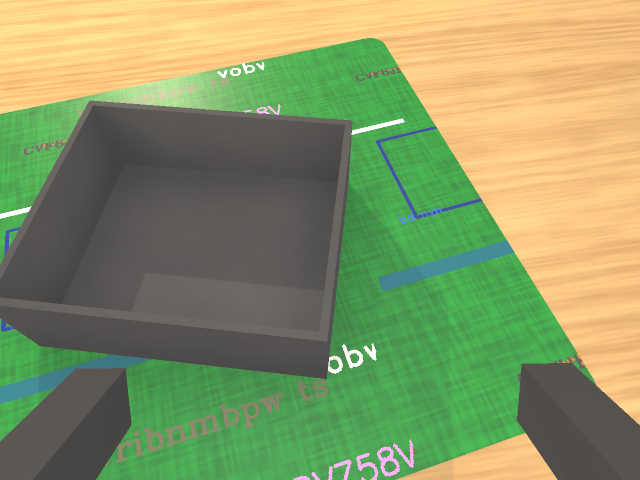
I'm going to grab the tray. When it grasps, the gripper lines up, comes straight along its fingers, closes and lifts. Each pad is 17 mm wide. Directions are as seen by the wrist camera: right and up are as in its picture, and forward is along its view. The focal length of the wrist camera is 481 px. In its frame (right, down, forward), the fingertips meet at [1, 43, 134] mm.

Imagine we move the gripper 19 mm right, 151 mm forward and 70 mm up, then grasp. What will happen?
It's held firmly, and lifts cleanly.

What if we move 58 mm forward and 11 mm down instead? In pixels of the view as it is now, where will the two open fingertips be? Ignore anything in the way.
[187, 375] and [457, 372]

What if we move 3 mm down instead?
[129, 406] and [517, 402]
